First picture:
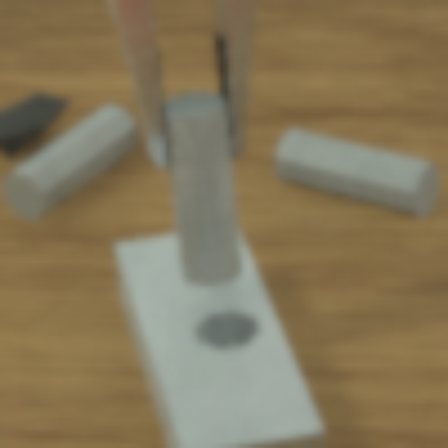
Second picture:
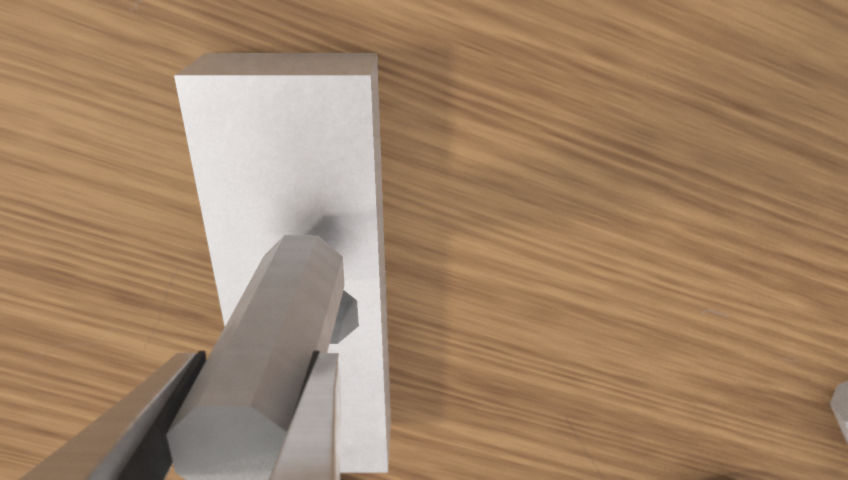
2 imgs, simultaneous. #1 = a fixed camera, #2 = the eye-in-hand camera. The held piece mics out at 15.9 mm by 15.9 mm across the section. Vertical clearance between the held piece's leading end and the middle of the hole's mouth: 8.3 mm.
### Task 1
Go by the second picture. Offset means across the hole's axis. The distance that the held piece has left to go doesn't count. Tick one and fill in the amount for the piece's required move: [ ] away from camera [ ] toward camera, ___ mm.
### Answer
Away from camera, 15.8 mm
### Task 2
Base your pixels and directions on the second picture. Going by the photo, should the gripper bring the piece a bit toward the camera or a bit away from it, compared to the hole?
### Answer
A bit away from the camera, 15.8 mm.
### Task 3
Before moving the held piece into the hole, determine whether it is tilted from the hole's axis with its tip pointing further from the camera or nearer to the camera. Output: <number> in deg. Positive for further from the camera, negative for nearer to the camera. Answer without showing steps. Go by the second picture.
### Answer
4
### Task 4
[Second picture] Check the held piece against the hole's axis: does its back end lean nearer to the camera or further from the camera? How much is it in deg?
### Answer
4 degrees nearer
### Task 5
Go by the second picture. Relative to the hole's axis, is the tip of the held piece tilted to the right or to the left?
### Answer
Right
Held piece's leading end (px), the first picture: (211, 272)
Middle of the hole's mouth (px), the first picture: (227, 329)
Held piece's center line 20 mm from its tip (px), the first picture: (204, 206)
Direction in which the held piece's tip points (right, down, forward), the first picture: [0.07, 0.84, 0.53]
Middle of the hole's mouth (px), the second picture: (319, 313)
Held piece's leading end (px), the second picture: (304, 270)
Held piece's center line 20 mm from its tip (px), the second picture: (282, 326)
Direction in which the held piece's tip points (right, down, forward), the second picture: [0.01, -0.43, 0.90]
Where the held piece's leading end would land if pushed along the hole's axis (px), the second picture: (311, 249)
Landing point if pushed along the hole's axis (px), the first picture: (214, 298)
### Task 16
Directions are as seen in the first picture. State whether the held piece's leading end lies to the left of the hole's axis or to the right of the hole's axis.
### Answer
Left
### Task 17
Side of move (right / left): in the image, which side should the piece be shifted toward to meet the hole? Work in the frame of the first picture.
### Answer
Right
